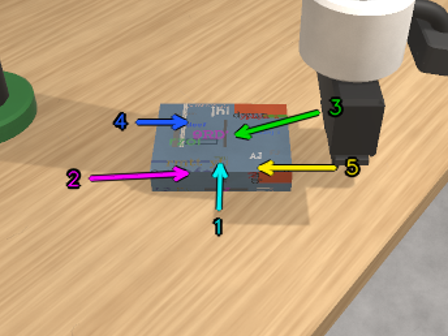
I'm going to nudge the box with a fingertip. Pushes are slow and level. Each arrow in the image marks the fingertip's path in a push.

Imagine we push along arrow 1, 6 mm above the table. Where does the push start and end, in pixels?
From [219, 208] to [220, 165]

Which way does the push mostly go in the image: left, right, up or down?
up

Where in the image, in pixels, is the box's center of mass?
[222, 145]

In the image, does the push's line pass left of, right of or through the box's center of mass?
Through it

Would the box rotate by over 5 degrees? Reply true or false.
false
